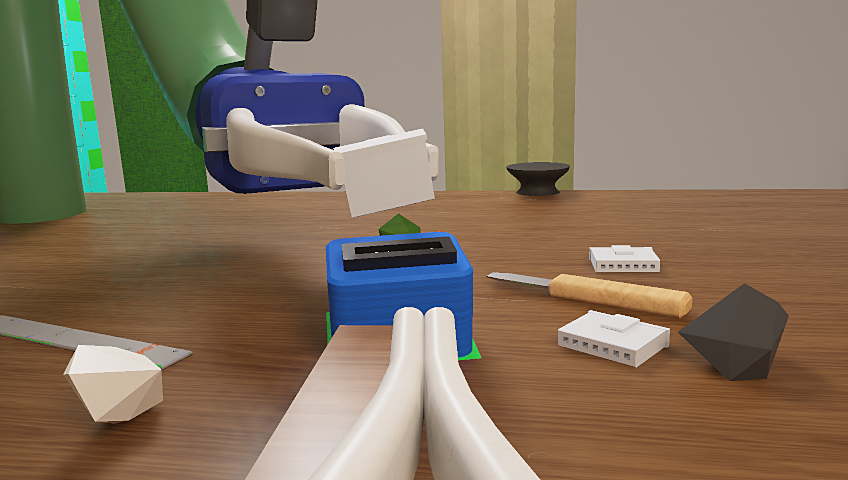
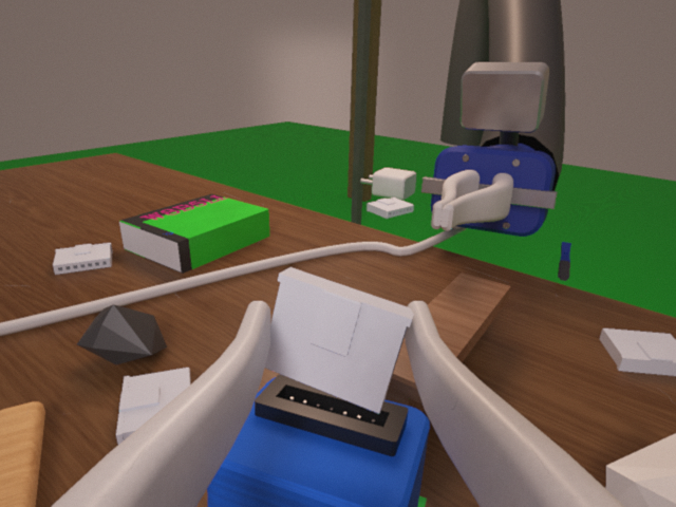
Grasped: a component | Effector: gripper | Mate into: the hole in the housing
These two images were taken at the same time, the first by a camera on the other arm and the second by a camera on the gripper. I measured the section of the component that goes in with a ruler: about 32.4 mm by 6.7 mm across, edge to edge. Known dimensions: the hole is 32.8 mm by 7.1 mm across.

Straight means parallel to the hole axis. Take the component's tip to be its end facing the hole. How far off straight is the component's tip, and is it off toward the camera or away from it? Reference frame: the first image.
6°, away from the camera

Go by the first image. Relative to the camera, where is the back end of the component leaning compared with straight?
Toward the camera

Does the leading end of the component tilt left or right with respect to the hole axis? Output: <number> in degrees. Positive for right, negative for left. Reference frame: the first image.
8

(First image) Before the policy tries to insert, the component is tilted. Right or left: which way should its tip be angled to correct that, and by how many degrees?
Left, 8 degrees

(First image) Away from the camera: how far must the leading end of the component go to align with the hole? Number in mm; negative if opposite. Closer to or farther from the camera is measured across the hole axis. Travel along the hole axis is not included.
-10.9

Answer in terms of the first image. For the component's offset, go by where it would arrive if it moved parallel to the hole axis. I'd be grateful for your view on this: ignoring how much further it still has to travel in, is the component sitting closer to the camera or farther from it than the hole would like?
farther

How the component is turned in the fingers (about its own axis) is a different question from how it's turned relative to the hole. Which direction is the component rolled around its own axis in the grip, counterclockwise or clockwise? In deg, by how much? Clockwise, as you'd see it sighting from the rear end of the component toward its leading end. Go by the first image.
17° clockwise

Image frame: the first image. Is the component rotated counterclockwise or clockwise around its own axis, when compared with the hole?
Counterclockwise
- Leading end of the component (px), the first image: (392, 205)
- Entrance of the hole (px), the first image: (398, 247)
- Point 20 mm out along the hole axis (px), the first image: (396, 196)
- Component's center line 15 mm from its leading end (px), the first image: (385, 169)
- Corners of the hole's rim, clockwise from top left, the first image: (354, 247), (439, 241), (443, 247), (355, 254)
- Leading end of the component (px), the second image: (322, 384)
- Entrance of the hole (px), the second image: (331, 404)
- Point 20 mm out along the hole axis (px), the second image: (336, 342)
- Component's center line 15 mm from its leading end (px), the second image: (336, 332)
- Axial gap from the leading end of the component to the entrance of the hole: 13.3 mm
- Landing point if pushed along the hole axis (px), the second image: (319, 427)
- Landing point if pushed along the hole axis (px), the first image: (393, 237)

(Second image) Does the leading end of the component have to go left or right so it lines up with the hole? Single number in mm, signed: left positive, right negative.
-2.9

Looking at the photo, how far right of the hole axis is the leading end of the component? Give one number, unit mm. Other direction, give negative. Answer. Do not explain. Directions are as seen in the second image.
-2.9
